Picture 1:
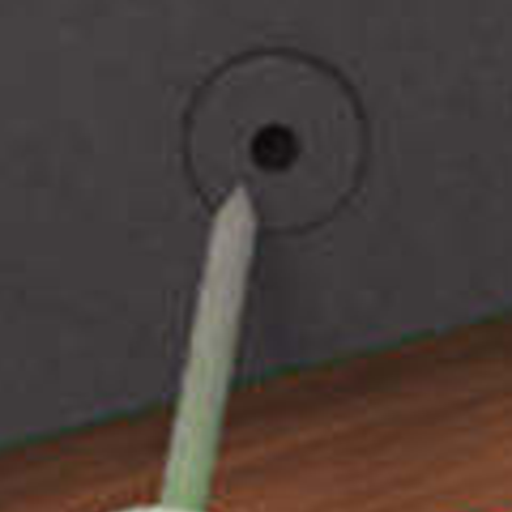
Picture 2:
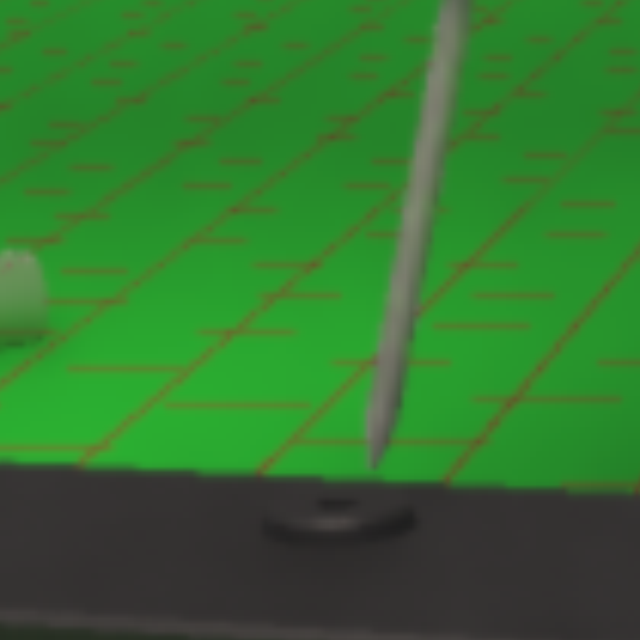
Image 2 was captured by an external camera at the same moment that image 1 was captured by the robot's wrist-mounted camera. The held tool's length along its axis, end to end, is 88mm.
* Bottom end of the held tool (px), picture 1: (241, 189)
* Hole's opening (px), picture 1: (275, 148)
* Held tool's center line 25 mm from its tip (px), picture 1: (187, 480)
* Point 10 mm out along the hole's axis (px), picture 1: (277, 213)
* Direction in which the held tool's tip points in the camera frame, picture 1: [0.16, -0.65, 0.74]
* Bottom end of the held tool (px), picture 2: (372, 470)
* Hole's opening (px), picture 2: (337, 503)
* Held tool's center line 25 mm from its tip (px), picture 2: (443, 82)
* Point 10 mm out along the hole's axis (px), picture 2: (328, 349)
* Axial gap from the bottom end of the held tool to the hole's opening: 2.0 mm
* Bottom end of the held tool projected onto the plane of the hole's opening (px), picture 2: (374, 501)
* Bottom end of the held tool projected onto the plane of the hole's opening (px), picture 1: (241, 177)

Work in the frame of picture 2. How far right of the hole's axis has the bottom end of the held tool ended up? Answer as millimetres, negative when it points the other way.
2.3

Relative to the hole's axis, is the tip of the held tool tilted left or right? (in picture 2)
Left

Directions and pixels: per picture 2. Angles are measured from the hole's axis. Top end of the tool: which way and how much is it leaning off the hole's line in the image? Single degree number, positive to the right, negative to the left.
14°

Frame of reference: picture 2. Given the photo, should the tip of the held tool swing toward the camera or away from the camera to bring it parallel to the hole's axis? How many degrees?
Away, 7 deg

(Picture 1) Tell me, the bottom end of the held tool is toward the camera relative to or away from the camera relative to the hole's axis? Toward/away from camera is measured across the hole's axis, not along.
Away

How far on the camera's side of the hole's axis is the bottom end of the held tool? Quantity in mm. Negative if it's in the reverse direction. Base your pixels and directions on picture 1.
-1.5

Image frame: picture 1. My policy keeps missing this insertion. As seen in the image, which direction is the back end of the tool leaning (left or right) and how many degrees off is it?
Left, 6 degrees
